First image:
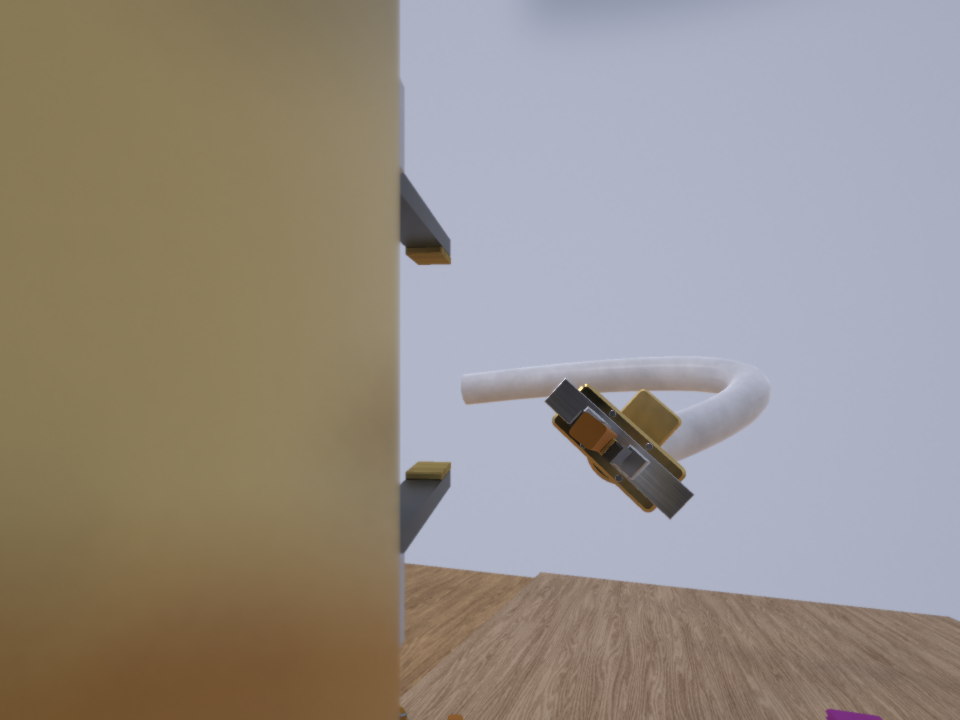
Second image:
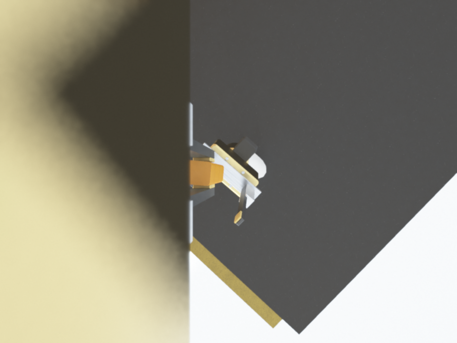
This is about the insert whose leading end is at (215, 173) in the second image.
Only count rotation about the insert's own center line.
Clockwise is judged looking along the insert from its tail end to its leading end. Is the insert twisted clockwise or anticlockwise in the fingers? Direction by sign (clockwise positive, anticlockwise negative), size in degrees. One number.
5
